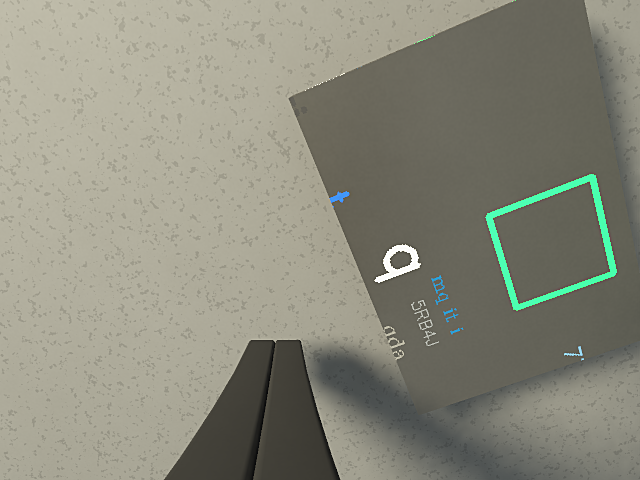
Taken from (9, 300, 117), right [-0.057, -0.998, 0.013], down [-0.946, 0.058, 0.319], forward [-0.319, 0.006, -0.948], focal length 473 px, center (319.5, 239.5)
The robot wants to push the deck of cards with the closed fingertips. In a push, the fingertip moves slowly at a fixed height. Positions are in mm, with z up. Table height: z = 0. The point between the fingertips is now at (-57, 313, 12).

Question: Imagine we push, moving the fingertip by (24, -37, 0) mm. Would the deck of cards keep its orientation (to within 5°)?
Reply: Yes.
